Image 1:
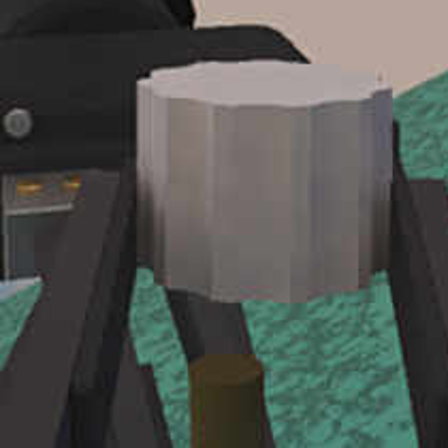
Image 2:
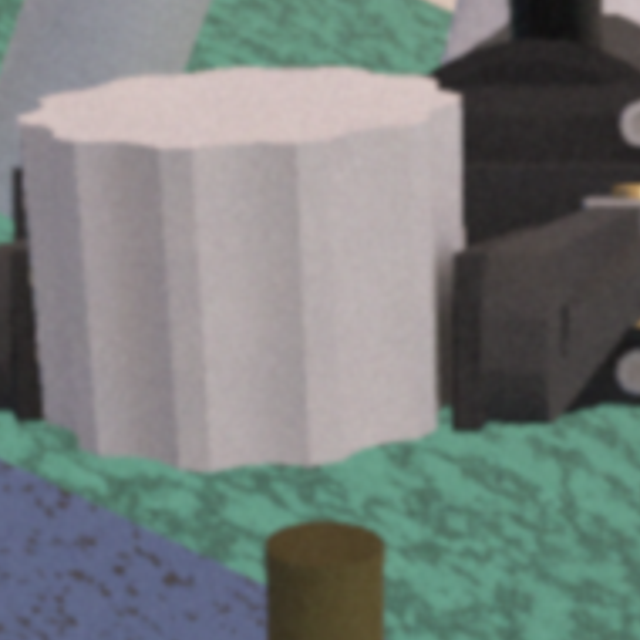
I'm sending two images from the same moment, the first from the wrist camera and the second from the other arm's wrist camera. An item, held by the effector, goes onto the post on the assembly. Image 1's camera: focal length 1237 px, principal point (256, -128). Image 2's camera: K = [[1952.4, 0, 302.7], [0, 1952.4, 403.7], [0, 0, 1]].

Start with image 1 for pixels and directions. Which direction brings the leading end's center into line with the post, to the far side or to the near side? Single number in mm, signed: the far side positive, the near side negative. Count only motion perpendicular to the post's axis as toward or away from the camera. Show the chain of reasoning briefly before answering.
Image 1: leading end at (263, 258), post at (226, 368)
Image 2: leading end at (254, 396), post at (325, 543)
Let g be the gap along the axis, d the offset away from image 1's camera, and s the offset to the right in image 1
s ≈ 3.8 mm
In image 1 it looks 9.6 mm out along the axis: 0.92 g + 0.39 d - 0.01 s = 9.6
In image 2 it looks 8.5 mm out along the axis: 0.92 g - 0.38 d + 0.07 s = 8.5
Solving: g = 9.7 mm, d = 1.8 mm
So: -1.8
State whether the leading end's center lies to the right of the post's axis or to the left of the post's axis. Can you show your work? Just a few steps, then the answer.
Leading end at (263, 258), post at (226, 368)
Gap along the axis ≈ 9.7 mm
Pushed straight on, it lands at (266, 358)
Its miss has a component of 40.4 px right
Scale that way ≈ 10.52 px/mm
Offset = 40.4 / 10.52 = 3.8 mm
So: Right
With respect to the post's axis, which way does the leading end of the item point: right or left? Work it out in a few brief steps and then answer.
Leading end at (263, 258)
10 mm back along its center line: (264, 154)
If it were straight, that would be at (260, 155)
The difference has a component of 4.1 px right
At about 10.46 px/mm, that's 4.1 / 10.46 = 0.4 mm
Its back end leans asin(0.4 / 10) = 2° that way, so its leading end points left
So: Left
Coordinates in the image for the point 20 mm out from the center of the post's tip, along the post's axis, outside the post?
(219, 157)
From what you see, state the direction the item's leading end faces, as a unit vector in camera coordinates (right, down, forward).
[-0.01, 1.00, 0.01]
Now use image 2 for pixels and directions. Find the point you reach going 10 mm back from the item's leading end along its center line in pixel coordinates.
(246, 227)
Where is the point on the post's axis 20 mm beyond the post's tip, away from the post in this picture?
(326, 217)
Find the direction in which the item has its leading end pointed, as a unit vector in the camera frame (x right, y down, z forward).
[0.04, 0.95, 0.32]
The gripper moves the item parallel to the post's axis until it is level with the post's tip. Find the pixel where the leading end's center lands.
(256, 550)
